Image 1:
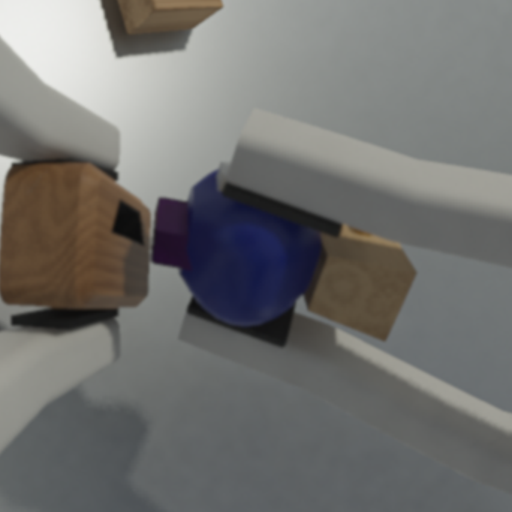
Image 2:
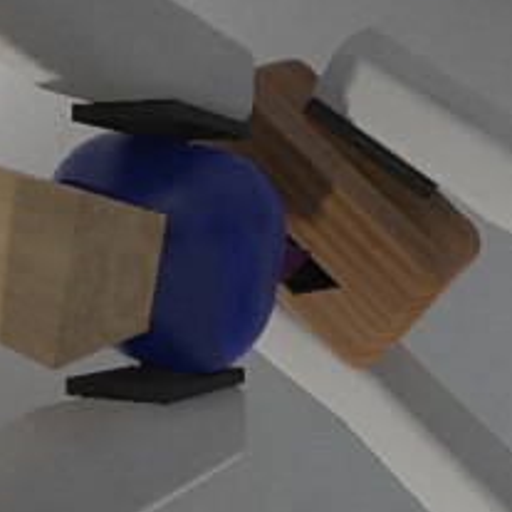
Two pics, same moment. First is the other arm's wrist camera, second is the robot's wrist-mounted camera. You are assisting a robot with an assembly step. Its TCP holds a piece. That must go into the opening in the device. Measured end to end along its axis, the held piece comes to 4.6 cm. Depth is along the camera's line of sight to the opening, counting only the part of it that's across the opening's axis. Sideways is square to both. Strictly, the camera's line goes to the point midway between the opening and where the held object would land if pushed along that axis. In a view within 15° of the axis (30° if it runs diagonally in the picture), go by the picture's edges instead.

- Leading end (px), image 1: x=154, y=223
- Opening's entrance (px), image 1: x=130, y=222
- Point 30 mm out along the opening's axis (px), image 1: x=288, y=224
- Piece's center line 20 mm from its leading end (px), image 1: x=256, y=242
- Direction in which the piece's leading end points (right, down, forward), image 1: [-0.96, -0.17, -0.22]
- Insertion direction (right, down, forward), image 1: [-1.00, -0.01, 0.06]
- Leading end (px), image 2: x=249, y=251
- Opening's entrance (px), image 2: x=267, y=241
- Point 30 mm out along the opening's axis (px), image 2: x=136, y=315
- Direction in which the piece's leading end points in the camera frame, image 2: [0.46, 0.01, 0.89]
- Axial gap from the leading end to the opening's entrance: 4.9 mm
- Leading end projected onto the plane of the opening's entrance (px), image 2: x=268, y=241
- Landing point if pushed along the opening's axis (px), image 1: x=129, y=223
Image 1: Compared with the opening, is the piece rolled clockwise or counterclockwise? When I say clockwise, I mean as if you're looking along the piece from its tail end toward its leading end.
Counterclockwise
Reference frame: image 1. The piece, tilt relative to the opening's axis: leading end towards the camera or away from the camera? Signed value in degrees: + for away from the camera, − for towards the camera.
-16
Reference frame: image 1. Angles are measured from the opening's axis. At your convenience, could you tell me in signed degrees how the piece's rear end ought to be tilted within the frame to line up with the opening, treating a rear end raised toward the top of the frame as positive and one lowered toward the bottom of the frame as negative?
+10°
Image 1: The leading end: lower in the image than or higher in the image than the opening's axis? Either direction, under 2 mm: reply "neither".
neither
